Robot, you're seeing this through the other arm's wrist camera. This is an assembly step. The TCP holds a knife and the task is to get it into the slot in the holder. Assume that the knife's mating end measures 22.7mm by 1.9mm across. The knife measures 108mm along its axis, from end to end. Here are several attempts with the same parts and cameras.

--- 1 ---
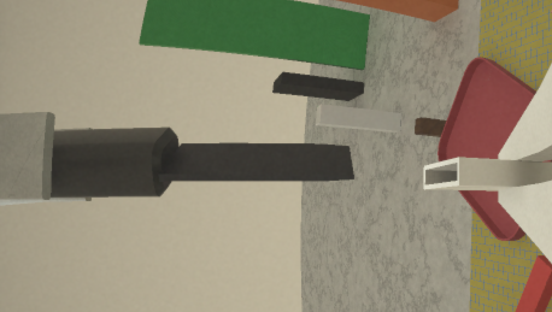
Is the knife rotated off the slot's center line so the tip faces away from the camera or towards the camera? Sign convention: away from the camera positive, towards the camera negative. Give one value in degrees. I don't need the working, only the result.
-6
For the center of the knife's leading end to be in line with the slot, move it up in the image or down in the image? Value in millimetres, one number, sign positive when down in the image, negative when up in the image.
2.9
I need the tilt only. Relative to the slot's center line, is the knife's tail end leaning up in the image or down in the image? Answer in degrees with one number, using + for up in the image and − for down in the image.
-1
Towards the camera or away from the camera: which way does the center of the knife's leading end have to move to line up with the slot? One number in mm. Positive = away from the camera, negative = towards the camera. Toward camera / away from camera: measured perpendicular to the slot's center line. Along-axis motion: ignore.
-4.1
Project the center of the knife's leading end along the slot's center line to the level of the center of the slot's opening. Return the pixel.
[435, 164]

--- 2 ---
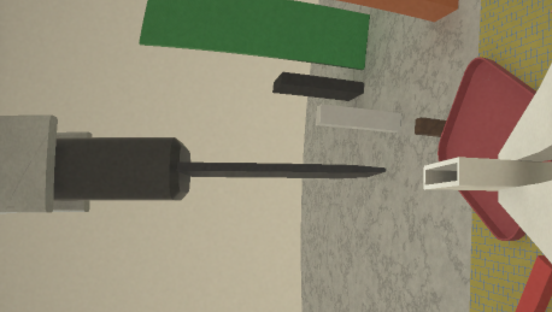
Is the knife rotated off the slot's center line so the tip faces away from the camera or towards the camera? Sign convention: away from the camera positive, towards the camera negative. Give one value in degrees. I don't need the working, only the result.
0
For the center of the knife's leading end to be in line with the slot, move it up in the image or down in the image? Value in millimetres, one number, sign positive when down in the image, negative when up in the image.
0.0
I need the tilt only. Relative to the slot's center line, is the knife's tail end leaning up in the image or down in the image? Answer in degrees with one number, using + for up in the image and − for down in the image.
0
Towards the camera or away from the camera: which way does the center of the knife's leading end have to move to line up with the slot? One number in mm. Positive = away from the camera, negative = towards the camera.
0.0
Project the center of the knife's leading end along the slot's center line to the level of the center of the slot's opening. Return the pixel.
[439, 174]
